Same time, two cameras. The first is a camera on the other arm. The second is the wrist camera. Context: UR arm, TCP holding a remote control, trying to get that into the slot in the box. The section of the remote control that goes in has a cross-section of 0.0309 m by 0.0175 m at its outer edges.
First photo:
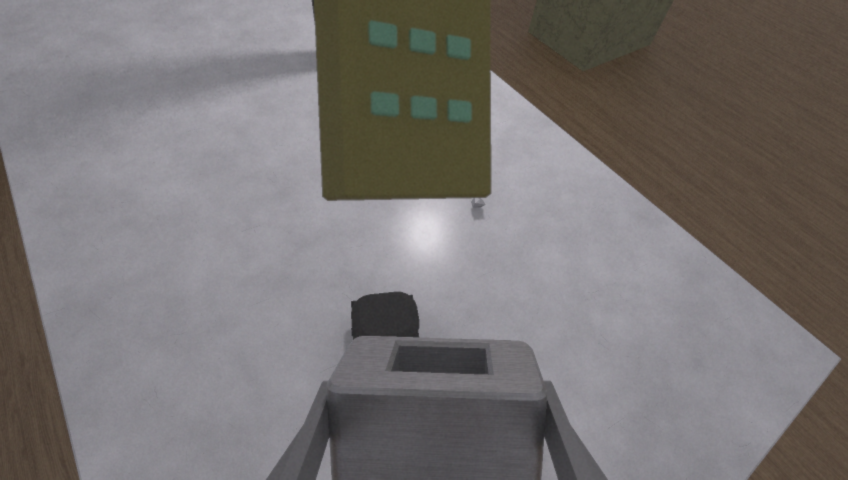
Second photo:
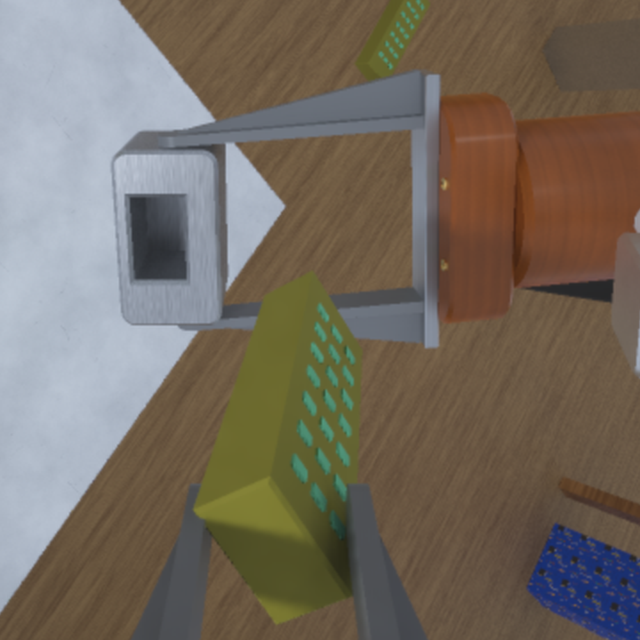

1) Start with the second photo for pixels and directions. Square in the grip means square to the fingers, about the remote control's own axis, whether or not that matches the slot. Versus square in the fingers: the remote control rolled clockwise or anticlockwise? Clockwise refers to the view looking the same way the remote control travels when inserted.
Anticlockwise
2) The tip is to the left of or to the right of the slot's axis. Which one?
Right
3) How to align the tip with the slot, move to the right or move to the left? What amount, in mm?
Left, 59 mm
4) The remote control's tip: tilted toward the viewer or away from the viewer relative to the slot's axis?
Toward
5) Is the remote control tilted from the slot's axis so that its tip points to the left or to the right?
Right
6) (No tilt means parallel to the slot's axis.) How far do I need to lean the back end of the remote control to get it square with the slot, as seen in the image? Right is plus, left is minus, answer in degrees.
6.5°
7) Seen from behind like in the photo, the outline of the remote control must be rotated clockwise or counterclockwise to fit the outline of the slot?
clockwise
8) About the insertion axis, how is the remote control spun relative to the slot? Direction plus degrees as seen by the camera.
CCW 31.2°
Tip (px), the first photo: (406, 199)
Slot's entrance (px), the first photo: (440, 356)
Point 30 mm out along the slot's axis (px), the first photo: (441, 279)
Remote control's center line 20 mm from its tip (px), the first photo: (404, 101)
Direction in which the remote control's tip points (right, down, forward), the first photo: [0.02, 1.00, 0.09]
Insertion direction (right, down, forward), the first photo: [-0.01, 0.98, 0.21]
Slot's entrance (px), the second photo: (157, 240)
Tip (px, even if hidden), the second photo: (314, 321)
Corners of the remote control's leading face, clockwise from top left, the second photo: (268, 294), (312, 272), (358, 347), (315, 367)
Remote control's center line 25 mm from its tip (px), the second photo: (307, 360)
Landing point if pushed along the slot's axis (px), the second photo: (306, 251)
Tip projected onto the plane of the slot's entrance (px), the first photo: (409, 472)
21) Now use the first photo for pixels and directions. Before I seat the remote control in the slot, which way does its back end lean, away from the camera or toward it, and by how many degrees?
Away from the camera, by 7.0 degrees.
